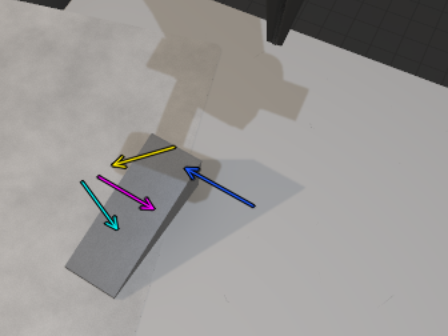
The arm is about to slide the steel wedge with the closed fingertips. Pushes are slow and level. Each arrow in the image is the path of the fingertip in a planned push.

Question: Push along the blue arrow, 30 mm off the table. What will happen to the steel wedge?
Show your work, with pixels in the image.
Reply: The push goes from [253, 206] to [186, 168].
In the image, it goes mostly left.
The center of mass is at [145, 202]. Projected to the push's height, it's at [145, 189].
The push's line passes above the center of mass.
Pushing left, above the center of mass, turns it counterclockwise.
Answer: It slides, and turns counterclockwise by about 10° (seen from above).
